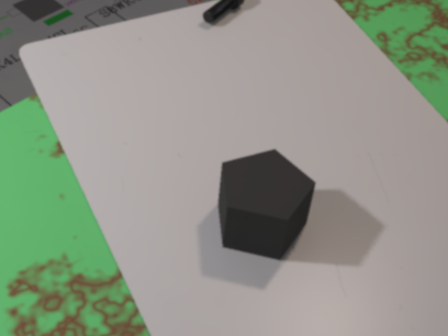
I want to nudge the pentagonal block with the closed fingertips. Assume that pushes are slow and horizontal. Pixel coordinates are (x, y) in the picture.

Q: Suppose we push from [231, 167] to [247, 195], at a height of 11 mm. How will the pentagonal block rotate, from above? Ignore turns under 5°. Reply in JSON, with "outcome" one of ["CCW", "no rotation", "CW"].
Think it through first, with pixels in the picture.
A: In the picture, it goes mostly down.
The center of mass is at [262, 204]. Projected to the push's height, it's at [260, 214].
The push's line passes through the center of mass.
Pushing down, through the center of mass, slides it with almost no turn.
Answer: {"outcome": "no rotation"}
